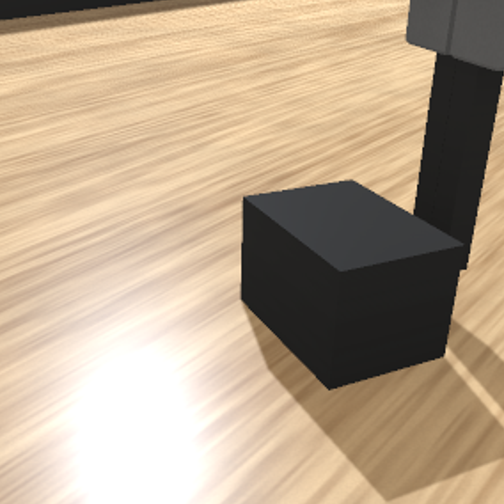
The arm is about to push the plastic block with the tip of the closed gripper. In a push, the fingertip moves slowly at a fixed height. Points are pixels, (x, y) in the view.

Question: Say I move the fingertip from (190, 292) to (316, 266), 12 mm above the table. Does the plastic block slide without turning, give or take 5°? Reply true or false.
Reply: false

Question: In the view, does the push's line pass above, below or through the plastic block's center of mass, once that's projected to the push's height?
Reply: Above it

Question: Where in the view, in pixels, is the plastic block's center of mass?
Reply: (341, 275)

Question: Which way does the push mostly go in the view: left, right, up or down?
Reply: right
